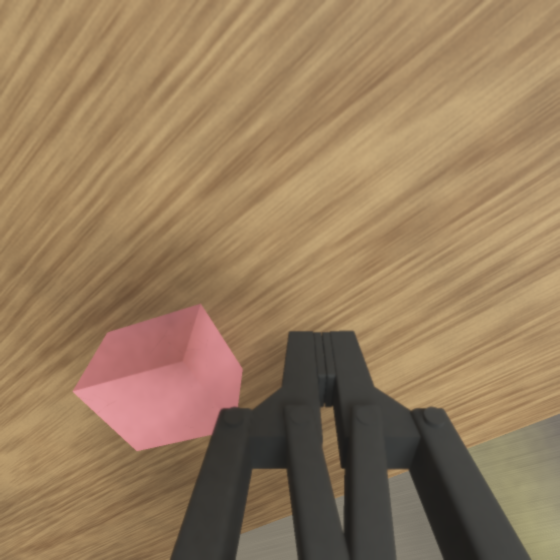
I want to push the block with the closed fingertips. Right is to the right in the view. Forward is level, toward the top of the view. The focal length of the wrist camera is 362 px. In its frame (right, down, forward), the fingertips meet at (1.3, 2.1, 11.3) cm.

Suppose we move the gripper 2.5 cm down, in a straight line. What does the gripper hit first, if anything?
The table

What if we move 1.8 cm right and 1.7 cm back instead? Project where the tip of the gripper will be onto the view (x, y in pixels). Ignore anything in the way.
(371, 384)

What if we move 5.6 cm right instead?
(501, 348)

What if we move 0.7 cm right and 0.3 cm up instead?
(345, 355)

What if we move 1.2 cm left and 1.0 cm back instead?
(281, 367)
